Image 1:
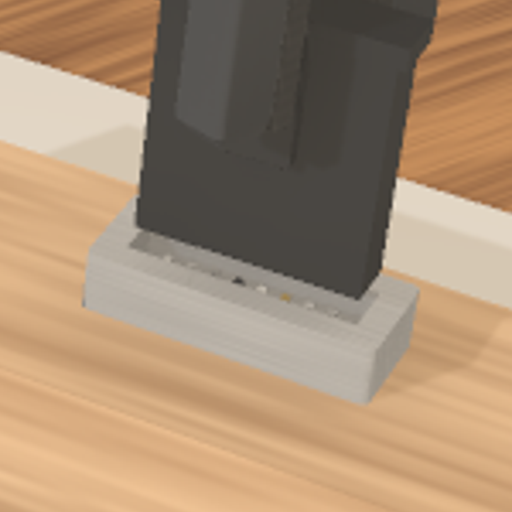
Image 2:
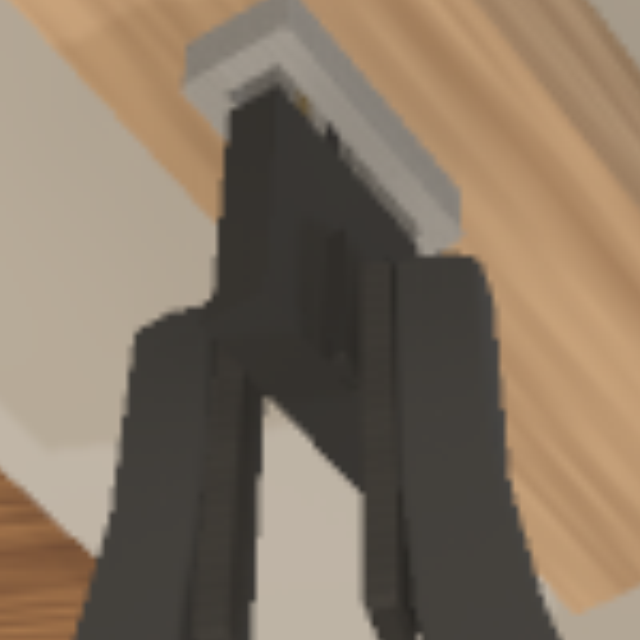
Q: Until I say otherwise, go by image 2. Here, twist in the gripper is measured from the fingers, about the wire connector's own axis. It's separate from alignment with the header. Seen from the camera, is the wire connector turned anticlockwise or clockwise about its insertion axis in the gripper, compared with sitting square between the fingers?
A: Anticlockwise
